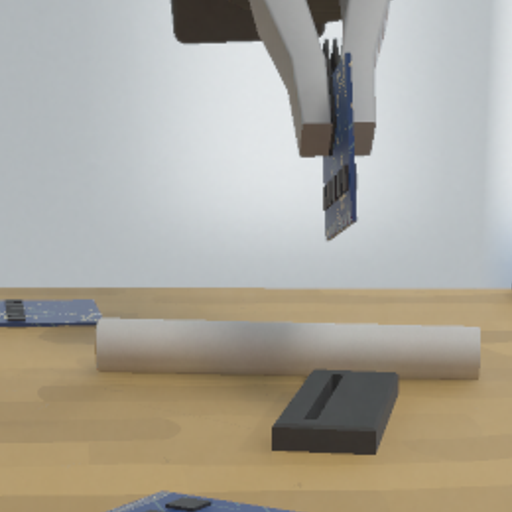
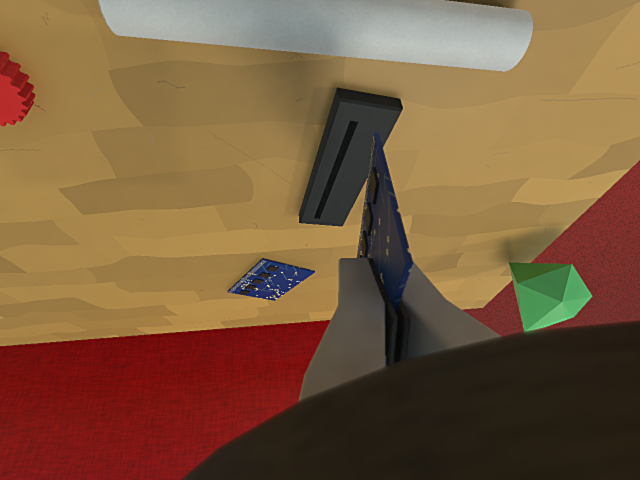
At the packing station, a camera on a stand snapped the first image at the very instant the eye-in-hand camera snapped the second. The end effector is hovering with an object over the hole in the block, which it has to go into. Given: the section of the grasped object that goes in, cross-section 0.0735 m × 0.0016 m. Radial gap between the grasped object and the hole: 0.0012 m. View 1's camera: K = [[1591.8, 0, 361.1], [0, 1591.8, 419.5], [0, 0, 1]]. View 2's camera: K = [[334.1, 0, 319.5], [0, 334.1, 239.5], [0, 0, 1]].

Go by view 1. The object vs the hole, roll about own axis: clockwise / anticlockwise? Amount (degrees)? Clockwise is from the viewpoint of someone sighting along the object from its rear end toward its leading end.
anticlockwise, 13°
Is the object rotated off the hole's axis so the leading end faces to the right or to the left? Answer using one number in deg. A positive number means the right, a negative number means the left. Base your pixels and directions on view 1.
+3
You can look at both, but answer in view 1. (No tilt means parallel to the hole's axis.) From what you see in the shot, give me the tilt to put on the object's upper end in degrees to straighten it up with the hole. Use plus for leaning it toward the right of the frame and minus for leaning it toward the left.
3°
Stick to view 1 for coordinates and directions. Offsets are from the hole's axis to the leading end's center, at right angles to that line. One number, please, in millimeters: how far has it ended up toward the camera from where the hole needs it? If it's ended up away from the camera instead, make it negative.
-31.0 mm
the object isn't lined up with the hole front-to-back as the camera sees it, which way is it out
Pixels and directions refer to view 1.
back, away from the camera
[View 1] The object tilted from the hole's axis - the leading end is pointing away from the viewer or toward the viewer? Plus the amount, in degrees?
toward, 10°
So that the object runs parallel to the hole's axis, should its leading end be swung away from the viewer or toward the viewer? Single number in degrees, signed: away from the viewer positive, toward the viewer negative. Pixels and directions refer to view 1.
+10
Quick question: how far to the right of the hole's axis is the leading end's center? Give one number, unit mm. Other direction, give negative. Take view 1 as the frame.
+3.6
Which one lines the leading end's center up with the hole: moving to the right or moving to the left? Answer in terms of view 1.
left
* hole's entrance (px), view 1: (325, 395)
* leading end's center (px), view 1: (340, 232)
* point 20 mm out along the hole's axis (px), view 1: (326, 331)
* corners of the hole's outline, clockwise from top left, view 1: (332, 374), (344, 374), (317, 419), (303, 419)
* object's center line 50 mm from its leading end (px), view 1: (334, 75)
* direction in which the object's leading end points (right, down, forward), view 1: [0.04, 1.00, 0.04]
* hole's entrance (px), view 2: (332, 178)
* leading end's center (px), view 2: (364, 217)
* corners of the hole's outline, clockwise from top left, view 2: (350, 120), (358, 121), (319, 218), (313, 218)
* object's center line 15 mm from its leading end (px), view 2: (368, 247)
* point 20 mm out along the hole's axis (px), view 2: (335, 208)
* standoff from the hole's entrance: 47.7 mm
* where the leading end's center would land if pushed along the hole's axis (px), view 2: (350, 133)
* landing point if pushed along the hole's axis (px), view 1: (337, 378)
